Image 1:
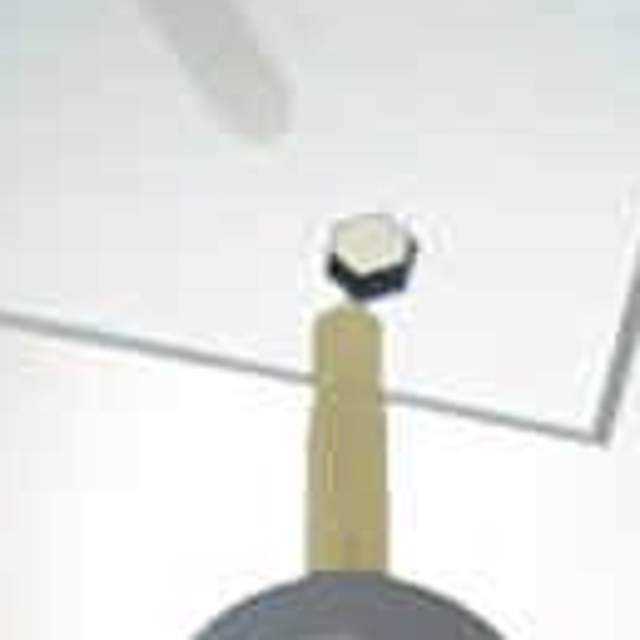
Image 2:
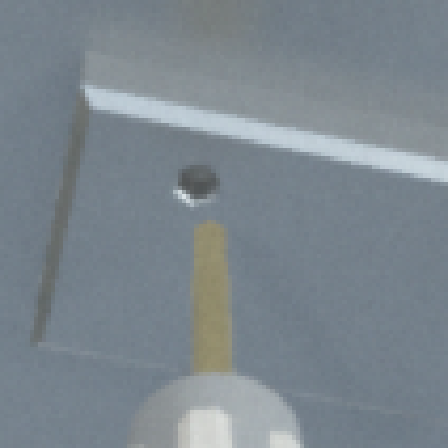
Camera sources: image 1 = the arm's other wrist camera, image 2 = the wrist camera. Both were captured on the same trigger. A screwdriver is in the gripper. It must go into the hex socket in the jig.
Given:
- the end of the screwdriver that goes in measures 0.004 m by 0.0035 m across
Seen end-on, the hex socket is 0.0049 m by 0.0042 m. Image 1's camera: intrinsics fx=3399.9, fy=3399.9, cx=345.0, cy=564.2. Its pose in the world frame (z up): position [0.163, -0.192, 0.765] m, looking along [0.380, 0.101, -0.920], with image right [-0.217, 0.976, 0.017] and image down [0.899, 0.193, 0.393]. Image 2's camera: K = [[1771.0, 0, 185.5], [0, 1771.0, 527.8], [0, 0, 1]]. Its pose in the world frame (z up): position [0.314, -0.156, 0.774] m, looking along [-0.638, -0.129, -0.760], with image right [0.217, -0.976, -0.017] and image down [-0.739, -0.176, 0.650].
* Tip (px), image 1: (347, 334)
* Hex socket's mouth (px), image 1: (371, 259)
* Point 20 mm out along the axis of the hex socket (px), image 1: (381, 393)
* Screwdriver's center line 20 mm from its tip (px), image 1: (347, 514)
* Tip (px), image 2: (209, 235)
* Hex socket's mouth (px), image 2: (197, 184)
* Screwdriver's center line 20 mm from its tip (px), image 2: (211, 329)
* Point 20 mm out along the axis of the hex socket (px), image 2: (195, 280)
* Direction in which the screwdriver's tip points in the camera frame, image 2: [0.00, -0.60, 0.80]
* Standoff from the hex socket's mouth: 11.3 mm
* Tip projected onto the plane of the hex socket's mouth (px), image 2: (210, 183)
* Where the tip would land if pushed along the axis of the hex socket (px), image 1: (343, 262)
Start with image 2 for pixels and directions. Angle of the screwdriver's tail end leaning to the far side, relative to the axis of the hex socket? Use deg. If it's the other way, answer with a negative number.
-4
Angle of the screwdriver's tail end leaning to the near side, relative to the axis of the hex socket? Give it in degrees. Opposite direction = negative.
4
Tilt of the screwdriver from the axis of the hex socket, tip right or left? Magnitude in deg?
1° left
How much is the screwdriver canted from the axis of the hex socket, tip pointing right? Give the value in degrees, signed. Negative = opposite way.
-1
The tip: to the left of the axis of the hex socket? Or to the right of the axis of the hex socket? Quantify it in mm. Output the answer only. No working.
1.4 mm right
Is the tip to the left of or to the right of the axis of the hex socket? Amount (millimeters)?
1.4 mm right
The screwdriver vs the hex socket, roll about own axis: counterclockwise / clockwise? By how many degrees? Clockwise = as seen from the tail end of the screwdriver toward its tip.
13° counterclockwise
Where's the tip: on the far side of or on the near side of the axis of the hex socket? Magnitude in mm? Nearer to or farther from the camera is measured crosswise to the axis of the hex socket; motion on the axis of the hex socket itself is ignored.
0.2 mm to the near side
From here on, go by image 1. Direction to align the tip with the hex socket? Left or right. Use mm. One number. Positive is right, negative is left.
1.5
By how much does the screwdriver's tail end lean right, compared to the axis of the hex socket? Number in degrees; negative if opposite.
-1
